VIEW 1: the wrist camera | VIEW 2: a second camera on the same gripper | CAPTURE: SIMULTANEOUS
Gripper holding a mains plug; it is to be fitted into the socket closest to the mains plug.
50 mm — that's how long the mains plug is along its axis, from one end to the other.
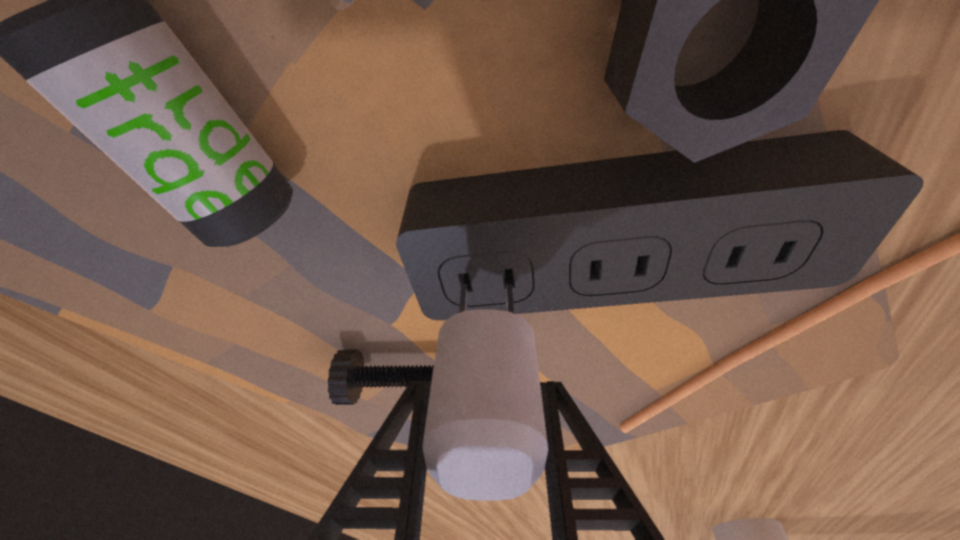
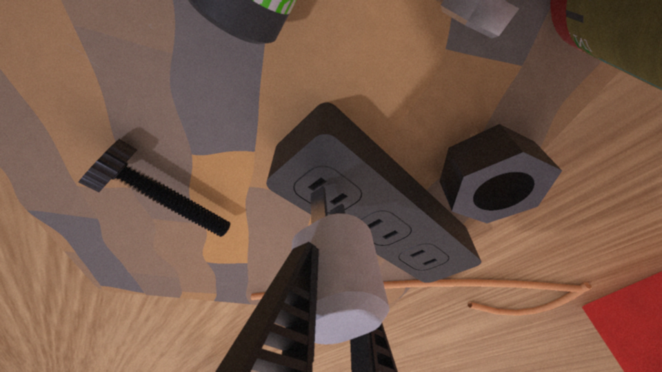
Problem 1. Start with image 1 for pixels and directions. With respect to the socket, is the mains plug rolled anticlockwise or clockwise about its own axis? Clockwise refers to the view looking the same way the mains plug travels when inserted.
clockwise
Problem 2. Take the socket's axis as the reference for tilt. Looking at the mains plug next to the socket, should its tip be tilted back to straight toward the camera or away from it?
Its tip should be tilted back toward the camera.
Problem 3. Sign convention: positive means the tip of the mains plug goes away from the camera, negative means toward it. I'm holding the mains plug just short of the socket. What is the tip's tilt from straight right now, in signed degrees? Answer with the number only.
6
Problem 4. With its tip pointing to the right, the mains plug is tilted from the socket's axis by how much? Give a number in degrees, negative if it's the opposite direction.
1
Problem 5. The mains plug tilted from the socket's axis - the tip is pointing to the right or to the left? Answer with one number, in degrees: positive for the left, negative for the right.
-1
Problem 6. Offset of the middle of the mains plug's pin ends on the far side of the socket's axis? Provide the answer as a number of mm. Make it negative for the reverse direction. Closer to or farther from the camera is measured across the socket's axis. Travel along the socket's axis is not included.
0.1
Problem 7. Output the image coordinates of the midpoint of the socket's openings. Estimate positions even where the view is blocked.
(486,281)
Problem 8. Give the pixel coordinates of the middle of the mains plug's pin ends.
(486,291)
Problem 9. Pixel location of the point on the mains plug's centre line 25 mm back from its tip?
(486,363)
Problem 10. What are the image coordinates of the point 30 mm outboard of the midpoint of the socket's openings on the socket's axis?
(487,373)
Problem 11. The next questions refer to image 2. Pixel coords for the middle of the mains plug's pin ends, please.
(327,199)
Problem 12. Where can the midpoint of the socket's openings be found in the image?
(328,191)
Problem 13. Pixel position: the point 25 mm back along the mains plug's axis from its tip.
(332,249)
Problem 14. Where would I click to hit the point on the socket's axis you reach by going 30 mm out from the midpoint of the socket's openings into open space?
(326,255)
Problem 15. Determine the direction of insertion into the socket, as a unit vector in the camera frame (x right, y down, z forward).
[0.01, -0.69, 0.72]
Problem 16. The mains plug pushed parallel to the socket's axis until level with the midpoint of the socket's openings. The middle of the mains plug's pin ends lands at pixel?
(327,191)
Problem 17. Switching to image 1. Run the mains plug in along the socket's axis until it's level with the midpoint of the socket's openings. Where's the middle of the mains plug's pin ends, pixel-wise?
(486,281)
